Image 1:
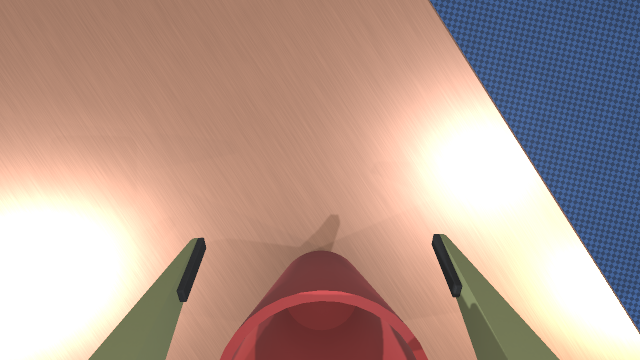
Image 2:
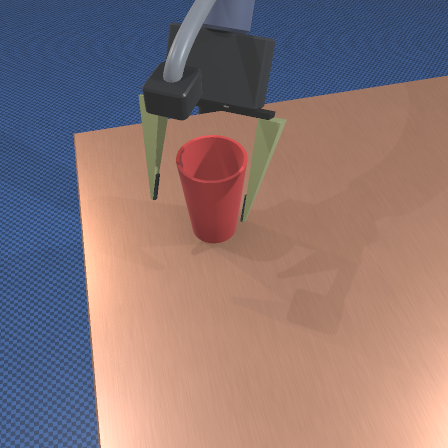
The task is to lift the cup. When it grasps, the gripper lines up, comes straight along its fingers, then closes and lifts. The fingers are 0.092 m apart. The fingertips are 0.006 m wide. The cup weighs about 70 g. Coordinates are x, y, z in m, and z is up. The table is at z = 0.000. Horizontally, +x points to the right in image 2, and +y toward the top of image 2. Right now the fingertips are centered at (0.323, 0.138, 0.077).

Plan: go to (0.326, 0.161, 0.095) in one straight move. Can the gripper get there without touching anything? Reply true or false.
true
